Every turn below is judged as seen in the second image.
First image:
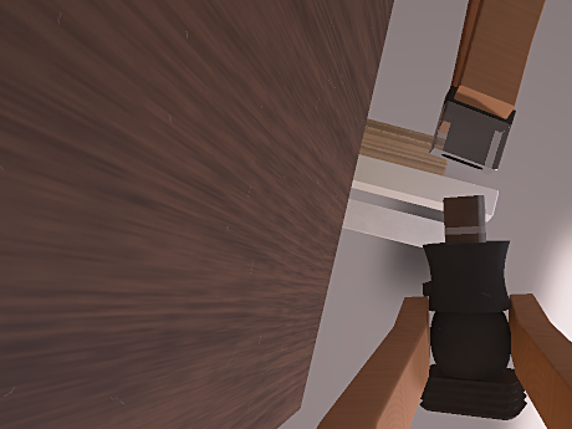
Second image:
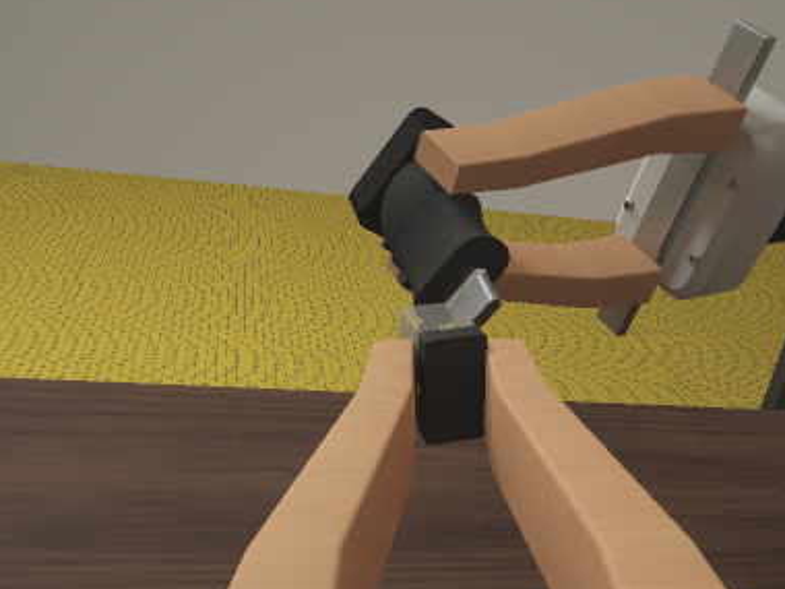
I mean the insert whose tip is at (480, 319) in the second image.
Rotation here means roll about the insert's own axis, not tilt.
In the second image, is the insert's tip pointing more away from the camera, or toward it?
Toward
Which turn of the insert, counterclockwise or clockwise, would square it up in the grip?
Counterclockwise
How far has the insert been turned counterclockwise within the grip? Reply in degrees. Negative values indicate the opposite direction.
-24.3
